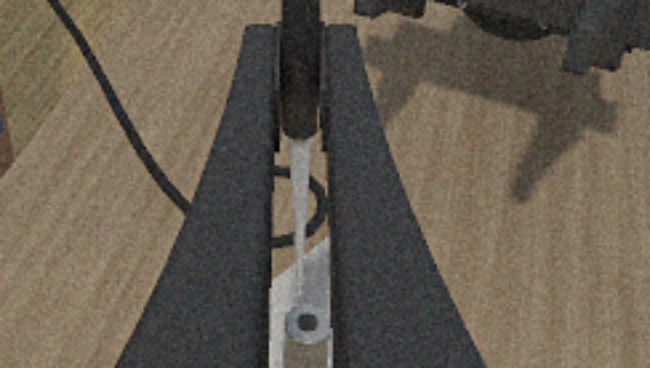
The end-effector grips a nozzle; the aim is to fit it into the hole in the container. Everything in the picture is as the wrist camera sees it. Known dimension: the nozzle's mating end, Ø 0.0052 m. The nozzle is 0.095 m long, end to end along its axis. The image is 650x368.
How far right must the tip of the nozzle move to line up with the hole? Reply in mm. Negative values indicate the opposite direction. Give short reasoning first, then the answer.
Tip at (299, 293), hole at (307, 322)
Gap along the axis ≈ 8.6 mm
Pushed straight in, it lands at (297, 315)
Its miss has a component of 9.9 px left
Scale that way ≈ 3.94 px/mm
Offset = 9.9 / 3.94 = 2.5 mm
=> 2.5
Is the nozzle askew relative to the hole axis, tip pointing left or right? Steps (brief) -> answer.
Tip at (299, 293)
50 mm back along its center line: (300, 144)
If it were straight, that would be at (306, 144)
The difference has a component of 6.5 px left
At about 4.55 px/mm, that's 6.5 / 4.55 = 1.4 mm
Its tail end leans asin(1.4 / 50) = 2° that way, so its tip points right
=> Right
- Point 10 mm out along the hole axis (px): (309, 296)
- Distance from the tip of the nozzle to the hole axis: 3.1 mm
